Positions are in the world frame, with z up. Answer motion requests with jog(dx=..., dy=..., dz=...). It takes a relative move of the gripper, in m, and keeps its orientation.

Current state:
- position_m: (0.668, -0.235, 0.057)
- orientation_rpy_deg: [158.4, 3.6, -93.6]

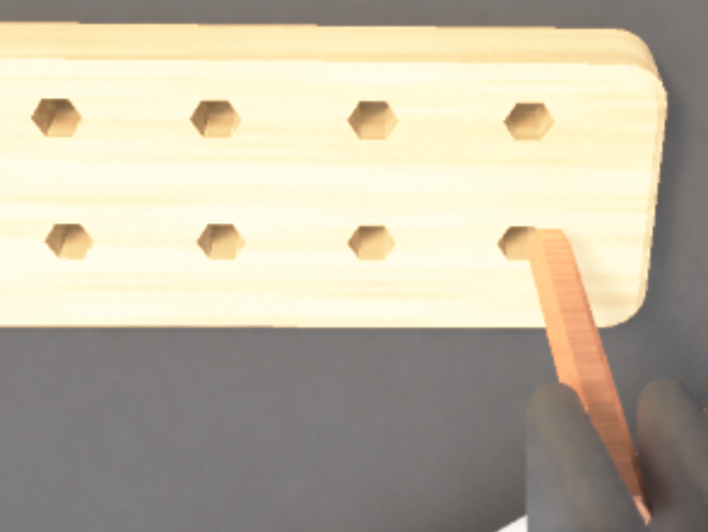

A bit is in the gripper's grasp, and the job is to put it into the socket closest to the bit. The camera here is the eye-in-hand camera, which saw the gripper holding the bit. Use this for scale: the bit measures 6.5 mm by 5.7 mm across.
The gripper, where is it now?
(0.668, -0.235, 0.057)
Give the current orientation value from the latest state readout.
[158.4, 3.6, -93.6]
